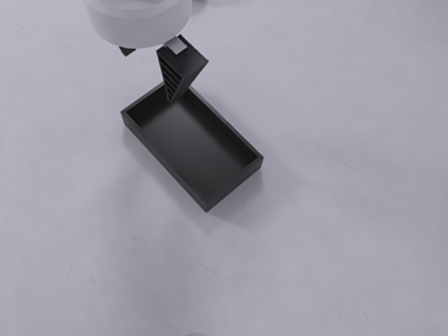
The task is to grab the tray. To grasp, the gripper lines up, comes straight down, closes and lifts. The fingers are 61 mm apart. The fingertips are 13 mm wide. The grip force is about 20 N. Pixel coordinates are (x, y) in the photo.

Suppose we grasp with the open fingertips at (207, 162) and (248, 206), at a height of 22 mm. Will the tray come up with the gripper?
Yes
